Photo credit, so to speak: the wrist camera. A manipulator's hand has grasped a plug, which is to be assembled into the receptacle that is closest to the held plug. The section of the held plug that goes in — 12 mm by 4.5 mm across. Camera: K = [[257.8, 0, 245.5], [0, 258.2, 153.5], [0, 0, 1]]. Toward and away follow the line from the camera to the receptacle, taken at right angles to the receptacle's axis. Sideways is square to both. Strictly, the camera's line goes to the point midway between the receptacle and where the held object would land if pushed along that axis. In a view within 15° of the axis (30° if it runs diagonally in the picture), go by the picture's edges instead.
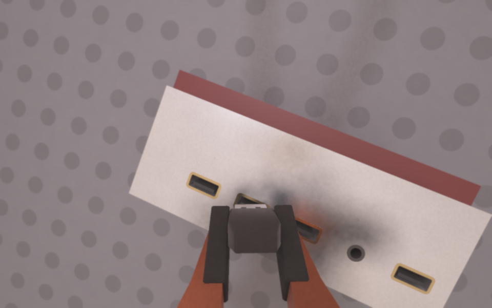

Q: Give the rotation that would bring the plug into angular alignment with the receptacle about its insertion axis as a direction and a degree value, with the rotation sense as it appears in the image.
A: clockwise 23 deg
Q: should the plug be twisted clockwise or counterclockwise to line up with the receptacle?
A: clockwise
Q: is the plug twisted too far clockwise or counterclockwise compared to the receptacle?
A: counterclockwise
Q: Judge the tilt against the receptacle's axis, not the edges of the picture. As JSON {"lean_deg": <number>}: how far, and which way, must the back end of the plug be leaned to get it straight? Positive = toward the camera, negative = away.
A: {"lean_deg": -6}
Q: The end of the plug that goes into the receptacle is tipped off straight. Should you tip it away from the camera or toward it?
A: toward
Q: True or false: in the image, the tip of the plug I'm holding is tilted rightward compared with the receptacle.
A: False
